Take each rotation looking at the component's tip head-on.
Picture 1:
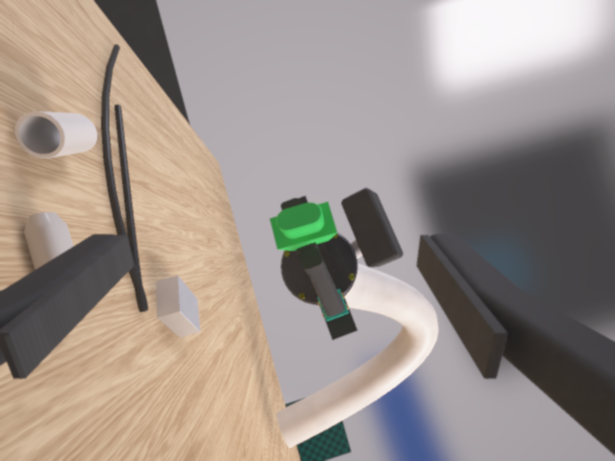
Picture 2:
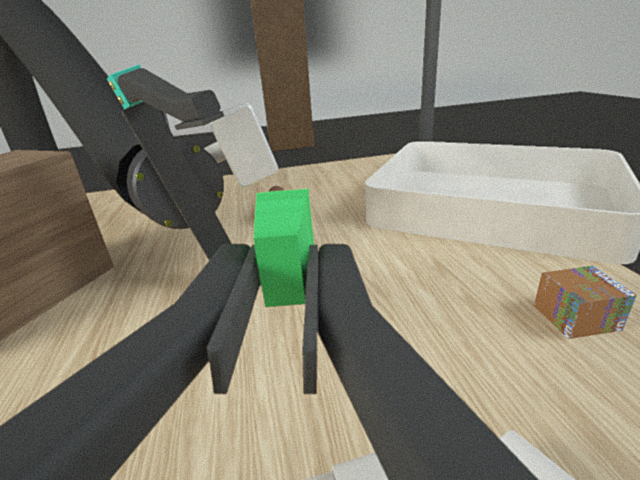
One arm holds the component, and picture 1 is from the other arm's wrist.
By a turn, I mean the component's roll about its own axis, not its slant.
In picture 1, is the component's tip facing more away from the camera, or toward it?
toward
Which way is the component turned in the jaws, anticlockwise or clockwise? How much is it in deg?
5° clockwise
